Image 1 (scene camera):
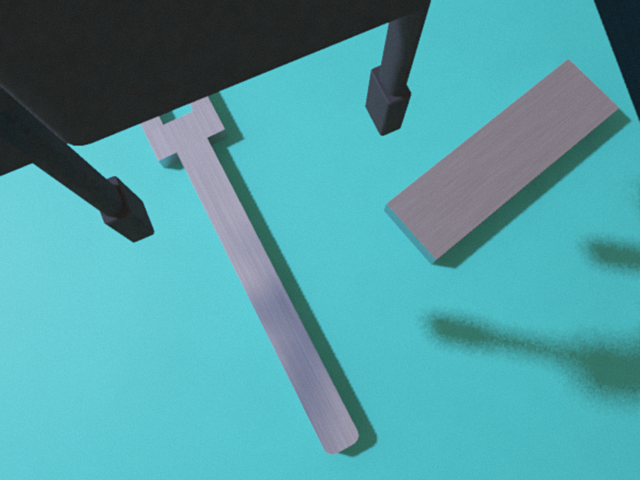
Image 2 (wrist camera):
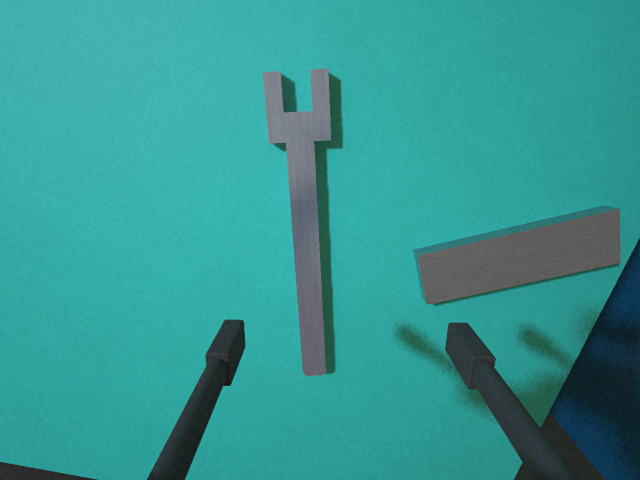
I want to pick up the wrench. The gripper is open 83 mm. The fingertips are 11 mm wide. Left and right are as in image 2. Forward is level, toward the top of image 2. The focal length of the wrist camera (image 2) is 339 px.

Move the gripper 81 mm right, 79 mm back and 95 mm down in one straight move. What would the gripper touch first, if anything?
Nothing

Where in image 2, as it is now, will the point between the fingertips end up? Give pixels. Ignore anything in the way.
[444, 359]

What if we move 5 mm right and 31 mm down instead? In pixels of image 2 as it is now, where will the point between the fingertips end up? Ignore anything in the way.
[351, 301]

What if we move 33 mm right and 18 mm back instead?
[422, 372]

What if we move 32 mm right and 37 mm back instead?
[416, 410]

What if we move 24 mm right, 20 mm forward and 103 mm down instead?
[371, 227]

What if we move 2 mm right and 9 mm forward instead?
[351, 316]

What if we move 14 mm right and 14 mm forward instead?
[381, 305]

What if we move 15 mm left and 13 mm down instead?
[311, 319]

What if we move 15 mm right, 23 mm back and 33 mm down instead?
[369, 338]
